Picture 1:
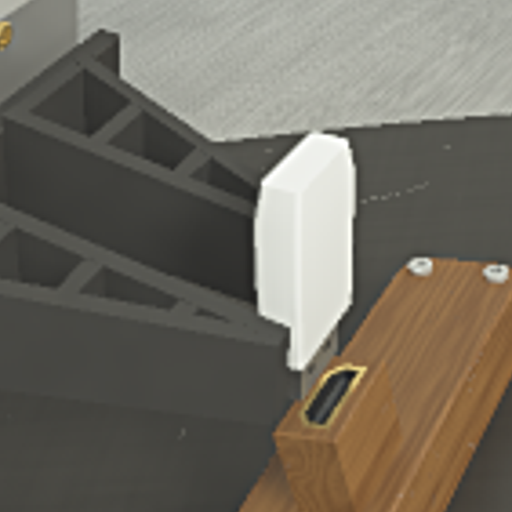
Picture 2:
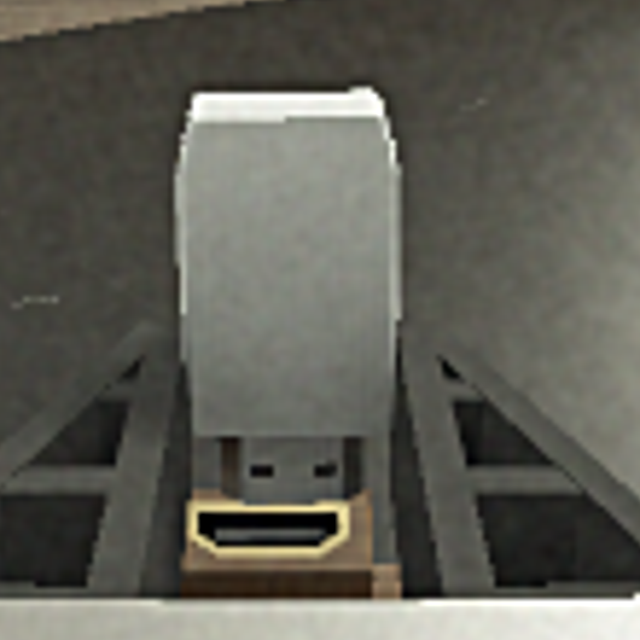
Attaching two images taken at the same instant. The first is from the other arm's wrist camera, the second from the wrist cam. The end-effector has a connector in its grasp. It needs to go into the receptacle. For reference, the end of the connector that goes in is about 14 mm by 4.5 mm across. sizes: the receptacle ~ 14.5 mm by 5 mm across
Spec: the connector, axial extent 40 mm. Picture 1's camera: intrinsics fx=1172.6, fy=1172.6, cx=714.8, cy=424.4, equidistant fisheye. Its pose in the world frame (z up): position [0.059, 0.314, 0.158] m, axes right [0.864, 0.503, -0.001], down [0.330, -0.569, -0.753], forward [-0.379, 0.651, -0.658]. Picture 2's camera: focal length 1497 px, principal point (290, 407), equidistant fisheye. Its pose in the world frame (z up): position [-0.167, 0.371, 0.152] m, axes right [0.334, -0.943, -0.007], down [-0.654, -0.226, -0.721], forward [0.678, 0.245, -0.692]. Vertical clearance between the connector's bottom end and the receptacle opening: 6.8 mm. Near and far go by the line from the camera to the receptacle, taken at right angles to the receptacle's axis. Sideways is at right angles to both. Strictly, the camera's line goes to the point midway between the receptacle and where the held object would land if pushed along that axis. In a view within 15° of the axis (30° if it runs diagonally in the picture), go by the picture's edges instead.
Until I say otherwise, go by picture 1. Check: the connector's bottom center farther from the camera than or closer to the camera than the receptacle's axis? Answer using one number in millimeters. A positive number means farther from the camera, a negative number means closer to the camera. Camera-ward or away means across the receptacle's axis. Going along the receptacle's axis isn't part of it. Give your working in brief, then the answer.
Picture 1: bottom at (308, 372), receptacle at (329, 395)
Picture 2: bottom at (293, 493), receptacle at (268, 529)
Let g be the gap along the axis, d the offset away from picture 1's camera, and s the offset to the right in picture 1
s ≈ -2.6 mm
In picture 1 it looks 4.6 mm out along the axis: 0.8 g + 0.6 d = 4.6
In picture 2 it looks 3.5 mm out along the axis: 0.66 g - 0.41 d + 0.63 s = 3.5
Solving: g = 6.9 mm, d = -1.5 mm
Final answer: -1.5

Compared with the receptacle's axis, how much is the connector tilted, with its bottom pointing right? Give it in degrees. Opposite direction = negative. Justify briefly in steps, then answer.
Bottom at (308, 372)
30 mm back along its center line: (305, 221)
If it were straight, that would be at (267, 216)
The difference has a component of 35.6 px right
At about 6.62 px/mm, that's 35.6 / 6.62 = 5.4 mm
Its tail end leans asin(5.4 / 30) = 10° that way, so its bottom points left
Final answer: -10

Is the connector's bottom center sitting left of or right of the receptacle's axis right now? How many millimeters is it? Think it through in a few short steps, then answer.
Bottom at (308, 372), receptacle at (329, 395)
Gap along the axis ≈ 6.8 mm
Pushed straight in, it lands at (316, 404)
Its miss has a component of 14.9 px left
Scale that way ≈ 5.84 px/mm
Offset = 14.9 / 5.84 = 2.6 mm
Final answer: Left, 2.6 mm

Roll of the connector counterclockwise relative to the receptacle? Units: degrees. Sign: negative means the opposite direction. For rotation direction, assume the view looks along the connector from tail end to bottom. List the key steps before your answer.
Across its bottom, its midline runs from (295, 368) to (320, 376)
Matched to the receptacle, that would run from (295, 368) to (320, 376)
So it's rolled about 0°
Final answer: 0

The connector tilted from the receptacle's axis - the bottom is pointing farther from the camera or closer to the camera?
Farther

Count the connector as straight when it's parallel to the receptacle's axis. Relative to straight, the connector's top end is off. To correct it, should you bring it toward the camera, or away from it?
away
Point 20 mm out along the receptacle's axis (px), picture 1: (304, 298)
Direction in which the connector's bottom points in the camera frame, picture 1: [-0.21, 0.72, 0.67]
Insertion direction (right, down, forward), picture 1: [0.00, 0.75, 0.66]
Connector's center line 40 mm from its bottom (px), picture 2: (285, 109)
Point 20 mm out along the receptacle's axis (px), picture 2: (264, 387)
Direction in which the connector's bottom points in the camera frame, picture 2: [0.02, 0.85, 0.52]
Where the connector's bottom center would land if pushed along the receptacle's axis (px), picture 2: (293, 538)
